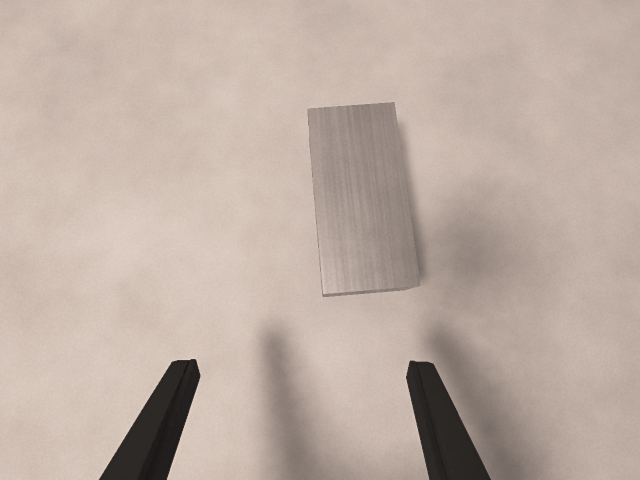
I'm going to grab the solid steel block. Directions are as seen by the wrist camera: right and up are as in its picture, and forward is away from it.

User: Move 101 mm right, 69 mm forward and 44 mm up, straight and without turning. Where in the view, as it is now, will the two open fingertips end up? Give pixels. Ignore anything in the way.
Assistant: (451, 226) and (577, 227)

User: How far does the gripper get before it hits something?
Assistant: About 60 mm

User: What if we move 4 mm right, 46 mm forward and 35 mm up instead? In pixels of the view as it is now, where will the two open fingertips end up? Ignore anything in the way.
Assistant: (245, 245) and (390, 246)

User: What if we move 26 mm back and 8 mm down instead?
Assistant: (160, 444) and (435, 446)

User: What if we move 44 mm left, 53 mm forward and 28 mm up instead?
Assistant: (140, 262) and (279, 263)
